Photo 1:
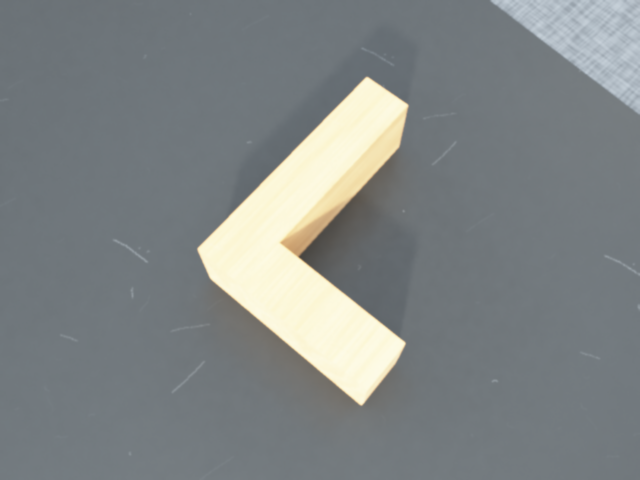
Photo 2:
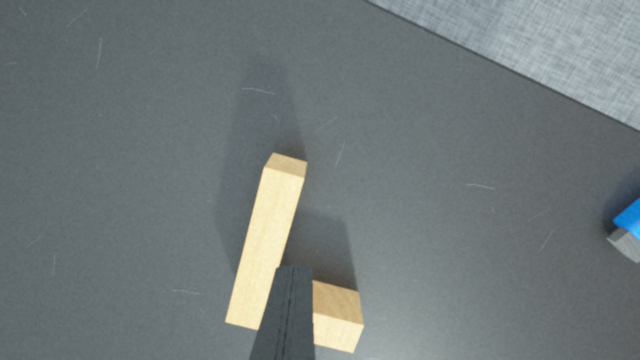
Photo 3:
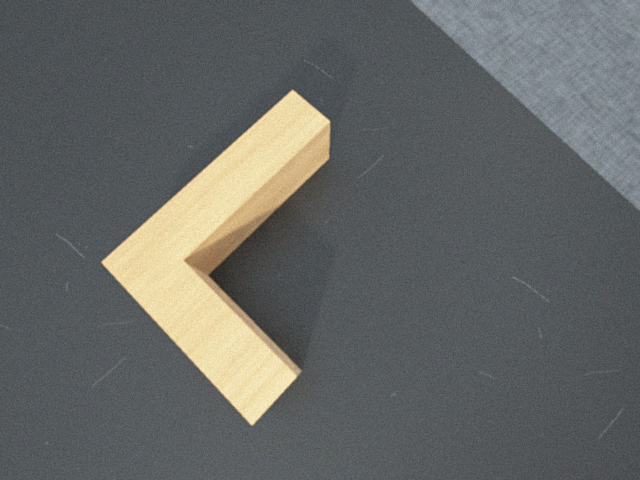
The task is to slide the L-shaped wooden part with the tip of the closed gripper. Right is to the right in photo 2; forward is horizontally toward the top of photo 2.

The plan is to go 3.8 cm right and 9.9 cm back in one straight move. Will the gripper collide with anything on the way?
No
